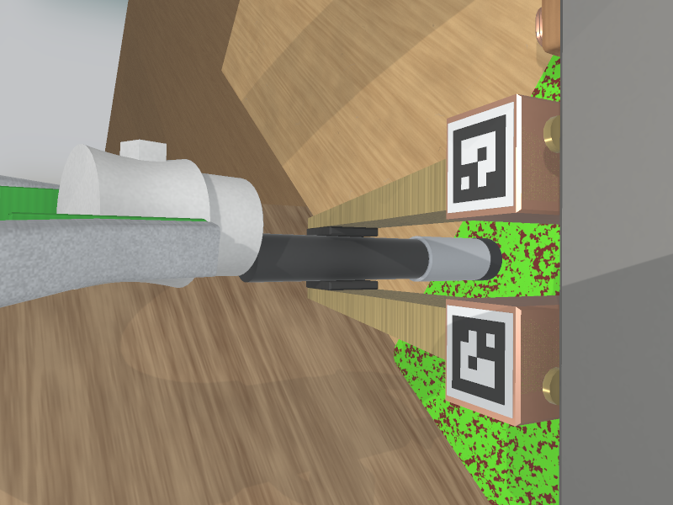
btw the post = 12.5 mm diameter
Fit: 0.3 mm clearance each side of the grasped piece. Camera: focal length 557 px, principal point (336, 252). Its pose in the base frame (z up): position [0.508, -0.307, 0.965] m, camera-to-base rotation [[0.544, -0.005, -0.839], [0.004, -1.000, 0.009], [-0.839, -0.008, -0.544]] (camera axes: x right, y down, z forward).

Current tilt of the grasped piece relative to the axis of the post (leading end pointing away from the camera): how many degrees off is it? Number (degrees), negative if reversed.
4
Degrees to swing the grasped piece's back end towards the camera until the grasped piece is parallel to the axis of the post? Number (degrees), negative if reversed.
-4
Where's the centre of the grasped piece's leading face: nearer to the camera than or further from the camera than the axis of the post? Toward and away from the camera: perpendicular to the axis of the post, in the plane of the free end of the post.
nearer
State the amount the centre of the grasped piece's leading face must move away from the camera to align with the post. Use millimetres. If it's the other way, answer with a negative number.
1.8
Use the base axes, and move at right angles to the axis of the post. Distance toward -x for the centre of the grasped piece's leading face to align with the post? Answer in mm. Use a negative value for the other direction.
2.0
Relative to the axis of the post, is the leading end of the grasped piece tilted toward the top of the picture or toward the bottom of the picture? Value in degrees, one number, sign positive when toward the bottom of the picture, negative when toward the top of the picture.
1
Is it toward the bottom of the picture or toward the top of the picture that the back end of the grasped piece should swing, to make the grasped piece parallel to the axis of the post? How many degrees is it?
1 deg down
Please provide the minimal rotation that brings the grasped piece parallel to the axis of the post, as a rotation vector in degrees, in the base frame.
[1, -4, 0]
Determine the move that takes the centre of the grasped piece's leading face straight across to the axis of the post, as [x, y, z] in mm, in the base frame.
[-2.0, -7.4, 0.1]
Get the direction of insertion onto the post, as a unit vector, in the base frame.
[-0.06, 0.00, -1.00]
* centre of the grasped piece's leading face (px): (237, 227)
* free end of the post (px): (246, 257)
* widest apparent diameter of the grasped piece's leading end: 97 px
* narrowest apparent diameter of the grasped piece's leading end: 50 px
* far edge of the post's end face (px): (235, 256)
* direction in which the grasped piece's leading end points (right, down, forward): [0.76, 0.03, 0.65]
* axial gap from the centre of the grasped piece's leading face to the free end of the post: 3.5 mm
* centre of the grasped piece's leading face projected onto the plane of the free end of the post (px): (250, 227)
